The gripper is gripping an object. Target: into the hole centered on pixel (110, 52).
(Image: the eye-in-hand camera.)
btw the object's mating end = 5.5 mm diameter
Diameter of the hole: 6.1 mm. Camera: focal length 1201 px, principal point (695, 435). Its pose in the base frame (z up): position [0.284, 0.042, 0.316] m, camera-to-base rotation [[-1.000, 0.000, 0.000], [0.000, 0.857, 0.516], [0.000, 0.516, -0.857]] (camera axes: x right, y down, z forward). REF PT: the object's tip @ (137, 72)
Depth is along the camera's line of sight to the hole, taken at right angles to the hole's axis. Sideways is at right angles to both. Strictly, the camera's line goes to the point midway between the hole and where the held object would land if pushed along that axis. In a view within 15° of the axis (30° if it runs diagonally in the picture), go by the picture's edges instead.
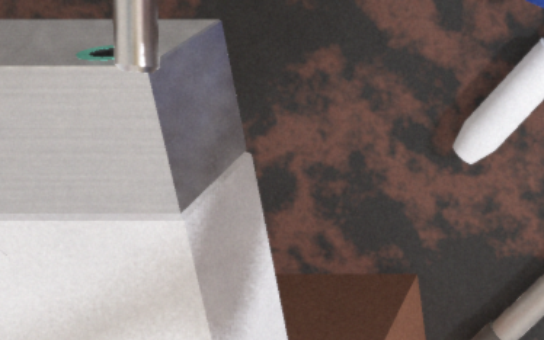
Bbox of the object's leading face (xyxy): [121, 70, 152, 73]
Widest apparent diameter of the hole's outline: 43 px
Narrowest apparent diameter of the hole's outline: 9 px
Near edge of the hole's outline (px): (111, 56)
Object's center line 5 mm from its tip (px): (136, 33)
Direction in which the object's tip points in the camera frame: [-0.08, 0.97, 0.24]
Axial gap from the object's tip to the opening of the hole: 2.7 mm
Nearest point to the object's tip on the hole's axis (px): (106, 34)
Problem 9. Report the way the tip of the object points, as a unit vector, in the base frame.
[0.08, 0.95, 0.29]
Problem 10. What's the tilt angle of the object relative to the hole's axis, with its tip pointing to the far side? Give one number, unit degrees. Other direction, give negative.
-13.7
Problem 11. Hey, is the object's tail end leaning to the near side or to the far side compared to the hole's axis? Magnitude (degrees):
Far side, 13.7 deg
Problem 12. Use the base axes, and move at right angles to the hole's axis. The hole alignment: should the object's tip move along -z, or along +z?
-z
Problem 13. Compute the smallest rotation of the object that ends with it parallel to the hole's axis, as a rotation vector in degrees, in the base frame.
[-17, 0, 5]
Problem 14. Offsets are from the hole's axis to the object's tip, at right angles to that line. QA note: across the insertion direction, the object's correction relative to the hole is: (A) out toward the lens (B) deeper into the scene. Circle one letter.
B
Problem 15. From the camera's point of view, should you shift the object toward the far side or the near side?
The far side
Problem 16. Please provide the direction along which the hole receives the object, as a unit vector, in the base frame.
[0.00, 1.00, 0.00]
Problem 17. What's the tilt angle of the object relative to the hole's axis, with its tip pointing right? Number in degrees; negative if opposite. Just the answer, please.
-11.6
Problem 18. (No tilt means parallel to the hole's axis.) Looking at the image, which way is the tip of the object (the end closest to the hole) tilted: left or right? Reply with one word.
left
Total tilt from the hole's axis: 17.8 deg
